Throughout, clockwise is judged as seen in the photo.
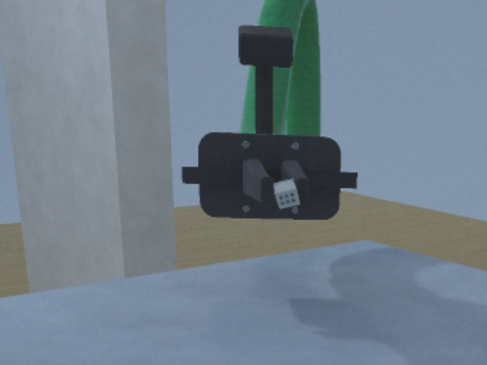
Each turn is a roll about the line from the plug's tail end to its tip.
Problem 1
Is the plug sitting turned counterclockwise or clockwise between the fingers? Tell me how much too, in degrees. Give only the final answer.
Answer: Counterclockwise, 15°
